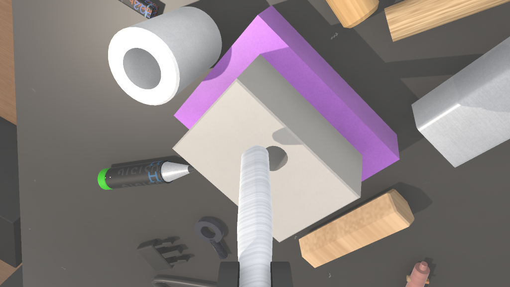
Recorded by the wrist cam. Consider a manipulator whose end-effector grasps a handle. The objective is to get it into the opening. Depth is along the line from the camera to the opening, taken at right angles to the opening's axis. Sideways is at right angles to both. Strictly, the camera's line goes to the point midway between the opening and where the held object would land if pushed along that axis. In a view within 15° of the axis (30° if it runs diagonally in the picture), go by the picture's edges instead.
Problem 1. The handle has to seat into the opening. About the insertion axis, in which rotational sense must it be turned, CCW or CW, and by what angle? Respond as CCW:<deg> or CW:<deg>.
CCW:21

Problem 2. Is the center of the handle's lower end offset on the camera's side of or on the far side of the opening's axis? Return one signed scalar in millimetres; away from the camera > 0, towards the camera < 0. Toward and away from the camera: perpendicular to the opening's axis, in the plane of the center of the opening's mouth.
-8.0

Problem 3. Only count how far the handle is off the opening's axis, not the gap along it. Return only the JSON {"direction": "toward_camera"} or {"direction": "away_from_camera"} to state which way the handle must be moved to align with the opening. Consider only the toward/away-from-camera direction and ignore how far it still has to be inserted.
{"direction": "away_from_camera"}

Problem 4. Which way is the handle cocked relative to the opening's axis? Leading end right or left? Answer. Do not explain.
left

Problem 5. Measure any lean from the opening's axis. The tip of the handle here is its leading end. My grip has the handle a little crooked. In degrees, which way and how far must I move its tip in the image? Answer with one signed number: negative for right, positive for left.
-16°

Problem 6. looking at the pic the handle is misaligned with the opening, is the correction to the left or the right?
to the right

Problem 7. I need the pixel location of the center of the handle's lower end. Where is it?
[254, 150]

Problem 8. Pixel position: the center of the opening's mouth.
[272, 158]

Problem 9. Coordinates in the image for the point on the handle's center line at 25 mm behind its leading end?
[254, 189]

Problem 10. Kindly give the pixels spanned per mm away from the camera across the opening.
1.7

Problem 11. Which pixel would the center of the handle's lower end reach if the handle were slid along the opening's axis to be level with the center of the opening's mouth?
[262, 137]

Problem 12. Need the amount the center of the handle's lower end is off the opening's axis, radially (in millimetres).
11.8 mm
